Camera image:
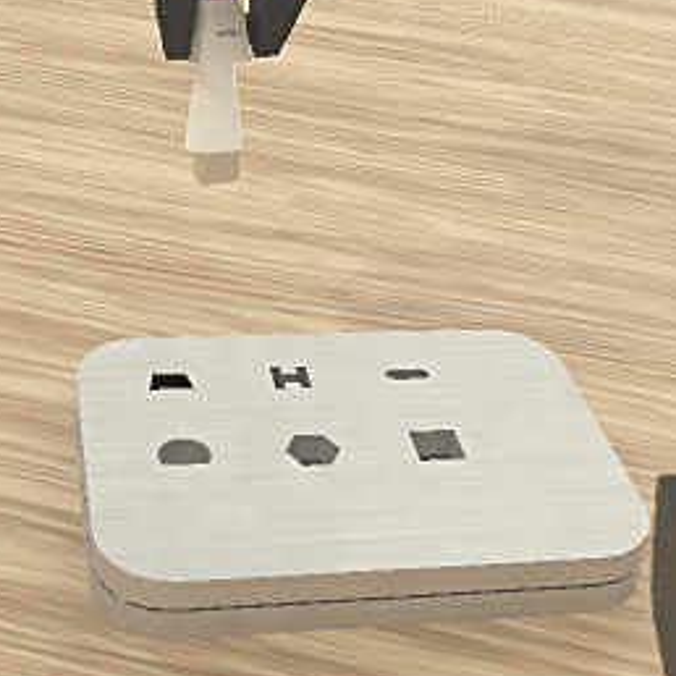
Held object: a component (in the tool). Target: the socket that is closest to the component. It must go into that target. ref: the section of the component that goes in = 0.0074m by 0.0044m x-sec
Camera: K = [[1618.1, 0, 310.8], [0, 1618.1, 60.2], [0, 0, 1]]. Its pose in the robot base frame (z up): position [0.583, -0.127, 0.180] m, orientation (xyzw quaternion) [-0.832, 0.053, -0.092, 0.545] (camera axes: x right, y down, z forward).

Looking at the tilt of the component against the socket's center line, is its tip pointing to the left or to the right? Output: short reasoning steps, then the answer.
Tip at (213, 182)
30 mm back along its center line: (215, 5)
If it were straight, that would be at (227, 17)
The difference has a component of 12.2 px to the left
At about 6.1 px/mm, that's 12.2 / 6.1 = 2.0 mm
Its tail end leans asin(2.0 / 30) = 4° that way, so its tip points to the right
=> Right

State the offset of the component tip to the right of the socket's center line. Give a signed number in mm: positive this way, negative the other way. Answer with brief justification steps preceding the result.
Tip at (213, 182), socket at (170, 381)
Gap along the axis ≈ 41.8 mm
Pushed straight in, it lands at (196, 389)
Its miss has a component of 27.1 px to the right
Scale that way ≈ 5.58 px/mm
Offset = 27.1 / 5.58 = 4.9 mm
=> 4.9

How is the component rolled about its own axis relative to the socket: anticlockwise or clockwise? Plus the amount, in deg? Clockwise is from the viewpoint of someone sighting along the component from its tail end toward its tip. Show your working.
Across its tip, its midline runs from (198, 184) to (229, 180)
Matched to the socket, that would run from (195, 182) to (231, 181)
So it's rolled about 23° anticlockwise
=> 23° anticlockwise

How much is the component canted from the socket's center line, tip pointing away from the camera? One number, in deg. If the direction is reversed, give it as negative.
-15

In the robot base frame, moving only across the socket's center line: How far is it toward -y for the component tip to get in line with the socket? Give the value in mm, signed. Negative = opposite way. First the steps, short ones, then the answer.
Move to the right ≈ -4.9 mm, along [0.99, -0.16, 0.00]
Move further from the camera ≈ 2.0 mm, along [0.16, 0.99, 0.00]
y: -4.9 × -0.16 + 2.0 × 0.99 = 2.8 mm
=> -2.8

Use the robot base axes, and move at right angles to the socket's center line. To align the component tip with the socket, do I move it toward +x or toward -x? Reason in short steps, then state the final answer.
Move to the right ≈ -4.9 mm, along [0.99, -0.16, 0.00]
Move further from the camera ≈ 2.0 mm, along [0.16, 0.99, 0.00]
x: -4.9 × 0.99 + 2.0 × 0.16 = -4.5 mm
=> -x

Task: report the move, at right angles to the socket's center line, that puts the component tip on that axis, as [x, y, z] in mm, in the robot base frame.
[-4.5, 2.7, 0.0]

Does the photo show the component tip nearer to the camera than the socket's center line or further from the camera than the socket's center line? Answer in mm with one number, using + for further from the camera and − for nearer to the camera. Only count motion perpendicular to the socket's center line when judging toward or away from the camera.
-2.0

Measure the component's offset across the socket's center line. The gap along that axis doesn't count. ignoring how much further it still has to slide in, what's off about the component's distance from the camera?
it's too close

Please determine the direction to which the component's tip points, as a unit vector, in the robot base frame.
[0.02, -0.27, -0.96]
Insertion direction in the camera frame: [-0.10, 0.92, 0.39]
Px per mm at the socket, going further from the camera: 3.2
